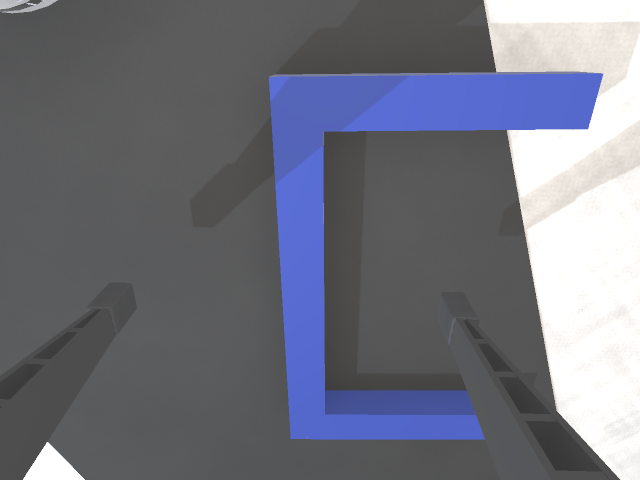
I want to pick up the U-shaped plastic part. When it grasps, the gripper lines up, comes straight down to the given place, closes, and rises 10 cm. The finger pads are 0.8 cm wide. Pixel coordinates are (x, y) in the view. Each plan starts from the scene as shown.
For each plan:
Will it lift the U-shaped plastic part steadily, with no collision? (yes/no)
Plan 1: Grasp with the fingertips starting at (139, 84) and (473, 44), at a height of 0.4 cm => no
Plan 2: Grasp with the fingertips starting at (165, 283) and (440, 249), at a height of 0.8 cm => yes
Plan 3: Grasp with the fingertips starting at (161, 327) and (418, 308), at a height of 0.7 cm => yes
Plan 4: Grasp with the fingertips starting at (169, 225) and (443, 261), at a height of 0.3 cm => yes
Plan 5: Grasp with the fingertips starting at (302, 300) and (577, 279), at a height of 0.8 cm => no
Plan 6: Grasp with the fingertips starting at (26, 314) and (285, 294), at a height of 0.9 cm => no
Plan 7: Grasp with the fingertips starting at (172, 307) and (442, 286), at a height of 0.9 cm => yes
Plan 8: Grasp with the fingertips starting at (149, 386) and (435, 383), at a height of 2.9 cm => no
